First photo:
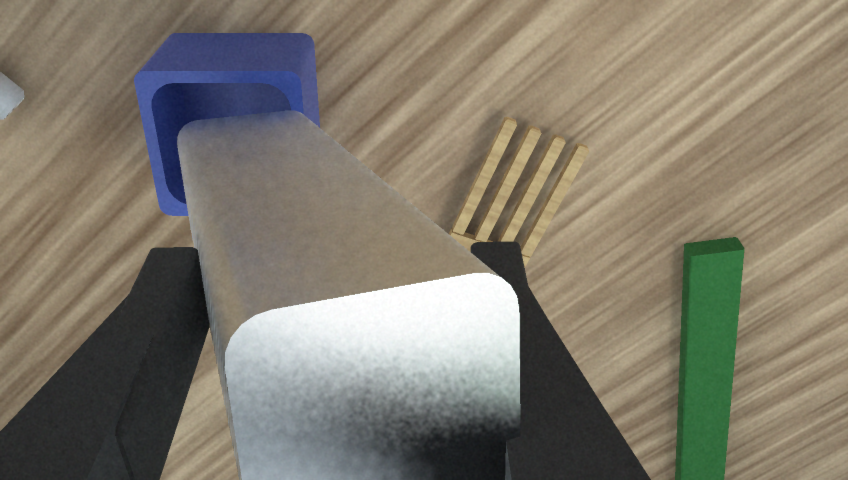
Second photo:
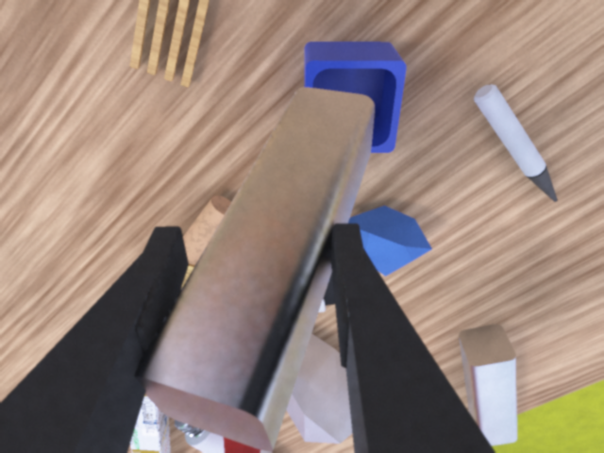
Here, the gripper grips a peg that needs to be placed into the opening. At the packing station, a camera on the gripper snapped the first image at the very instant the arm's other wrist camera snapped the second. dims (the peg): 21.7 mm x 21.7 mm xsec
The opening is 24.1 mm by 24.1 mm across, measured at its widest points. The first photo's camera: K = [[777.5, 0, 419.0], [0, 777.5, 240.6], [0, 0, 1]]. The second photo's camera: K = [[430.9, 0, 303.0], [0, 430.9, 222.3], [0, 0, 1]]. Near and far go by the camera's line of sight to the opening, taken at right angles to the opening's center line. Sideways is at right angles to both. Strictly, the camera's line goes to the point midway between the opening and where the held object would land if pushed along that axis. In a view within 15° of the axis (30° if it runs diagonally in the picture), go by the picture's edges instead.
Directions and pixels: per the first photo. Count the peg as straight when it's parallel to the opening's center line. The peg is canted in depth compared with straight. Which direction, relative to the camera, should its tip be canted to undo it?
Toward the camera
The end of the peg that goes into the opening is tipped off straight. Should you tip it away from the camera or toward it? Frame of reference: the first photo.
toward
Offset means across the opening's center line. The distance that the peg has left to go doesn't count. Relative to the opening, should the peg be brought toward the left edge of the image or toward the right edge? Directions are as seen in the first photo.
It should be brought toward the left edge.
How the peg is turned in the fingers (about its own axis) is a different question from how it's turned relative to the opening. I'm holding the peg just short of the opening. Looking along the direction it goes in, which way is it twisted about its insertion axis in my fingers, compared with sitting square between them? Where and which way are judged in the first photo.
Counterclockwise
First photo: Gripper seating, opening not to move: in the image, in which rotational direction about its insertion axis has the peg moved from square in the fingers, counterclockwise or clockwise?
Counterclockwise
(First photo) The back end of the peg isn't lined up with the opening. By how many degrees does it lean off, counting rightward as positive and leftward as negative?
+10°
